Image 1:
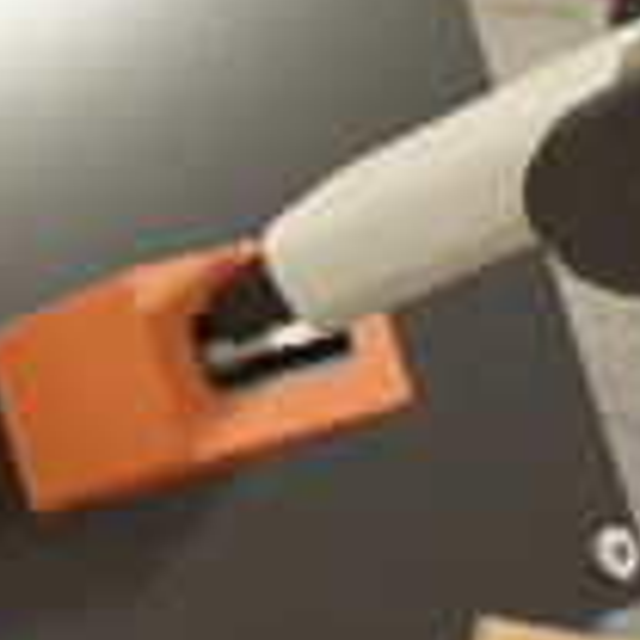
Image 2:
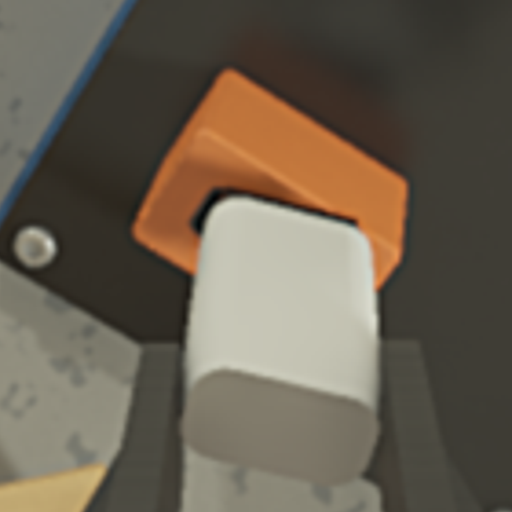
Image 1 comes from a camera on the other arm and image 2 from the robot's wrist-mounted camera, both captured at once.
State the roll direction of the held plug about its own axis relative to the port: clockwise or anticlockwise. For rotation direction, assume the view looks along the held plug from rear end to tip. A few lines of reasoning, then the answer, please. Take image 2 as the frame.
Across its tip, its midline runs from (217, 203) to (354, 238)
Matched to the port, that would run from (225, 186) to (345, 255)
So it's rolled about 17° anticlockwise
So: Anticlockwise
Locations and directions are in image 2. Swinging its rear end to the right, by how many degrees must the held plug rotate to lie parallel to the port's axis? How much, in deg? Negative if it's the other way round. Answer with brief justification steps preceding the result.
Tip at (286, 221)
30 mm back along its center line: (282, 347)
If it were straight, that would be at (253, 347)
The difference has a component of 27.6 px to the right
At about 10.13 px/mm, that's 27.6 / 10.13 = 2.7 mm
Its rear end leans asin(2.7 / 30) = 5° that way, so its tip points to the left
So: -5
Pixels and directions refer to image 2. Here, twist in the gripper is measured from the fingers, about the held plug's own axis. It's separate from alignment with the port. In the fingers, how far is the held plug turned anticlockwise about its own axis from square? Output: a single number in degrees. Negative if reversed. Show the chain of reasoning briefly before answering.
Across its tip, its midline runs from (217, 203) to (354, 238)
Square in the fingers, that would run from (215, 220) to (357, 221)
So it's rolled about 15° clockwise
So: -15
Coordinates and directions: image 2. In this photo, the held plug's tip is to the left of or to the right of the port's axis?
Right
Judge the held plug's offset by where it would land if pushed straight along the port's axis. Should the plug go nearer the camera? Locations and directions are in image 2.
No
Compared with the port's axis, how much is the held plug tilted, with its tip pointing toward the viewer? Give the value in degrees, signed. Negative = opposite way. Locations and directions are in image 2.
-1
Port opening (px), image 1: (274, 337)
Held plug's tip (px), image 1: (268, 283)
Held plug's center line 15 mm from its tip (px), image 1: (397, 221)
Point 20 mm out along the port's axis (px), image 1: (439, 273)
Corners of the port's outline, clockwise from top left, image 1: (191, 322), (333, 287), (354, 352), (213, 390)
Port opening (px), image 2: (265, 245)
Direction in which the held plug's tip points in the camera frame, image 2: [0.00, -0.45, 0.89]
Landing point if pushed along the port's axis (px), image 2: (287, 217)
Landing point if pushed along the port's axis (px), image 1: (260, 286)
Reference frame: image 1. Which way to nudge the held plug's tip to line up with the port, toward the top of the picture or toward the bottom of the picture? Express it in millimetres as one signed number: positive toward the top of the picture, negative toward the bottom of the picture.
-4.5
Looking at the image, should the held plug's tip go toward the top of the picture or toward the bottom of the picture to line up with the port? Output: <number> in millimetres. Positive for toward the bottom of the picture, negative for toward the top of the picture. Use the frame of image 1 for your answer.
4.5
